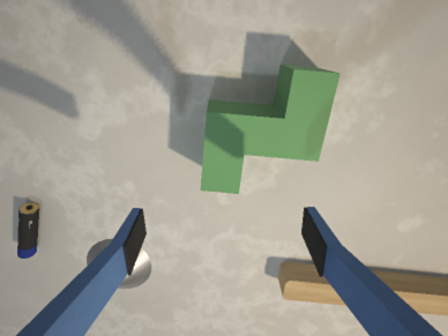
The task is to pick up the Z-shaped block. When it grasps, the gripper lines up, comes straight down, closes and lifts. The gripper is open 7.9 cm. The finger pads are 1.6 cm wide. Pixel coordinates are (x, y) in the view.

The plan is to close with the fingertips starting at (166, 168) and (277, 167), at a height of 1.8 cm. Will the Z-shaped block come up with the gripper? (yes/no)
yes
